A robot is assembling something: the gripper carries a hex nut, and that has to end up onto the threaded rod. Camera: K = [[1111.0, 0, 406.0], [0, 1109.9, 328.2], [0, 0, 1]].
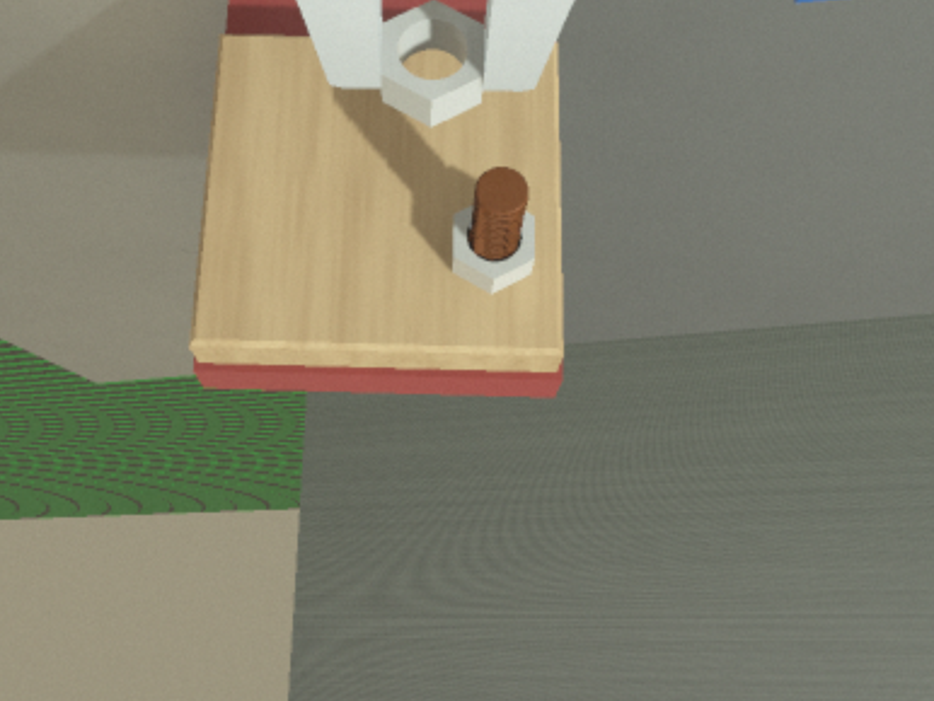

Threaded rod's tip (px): [502, 189]
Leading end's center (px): [432, 78]
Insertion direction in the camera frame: [0.00, 0.33, 0.94]
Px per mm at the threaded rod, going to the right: 6.9
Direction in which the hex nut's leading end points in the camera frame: [0.01, 0.33, 0.94]
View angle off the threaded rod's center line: 27°
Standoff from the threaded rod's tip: 18.8 mm
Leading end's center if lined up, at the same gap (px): [513, 124]
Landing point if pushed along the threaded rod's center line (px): [429, 147]
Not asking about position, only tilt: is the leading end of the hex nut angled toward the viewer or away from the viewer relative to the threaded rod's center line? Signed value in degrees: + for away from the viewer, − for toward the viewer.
0
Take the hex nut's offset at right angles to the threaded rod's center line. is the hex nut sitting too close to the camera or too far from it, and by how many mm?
too far from the camera, 5.7 mm
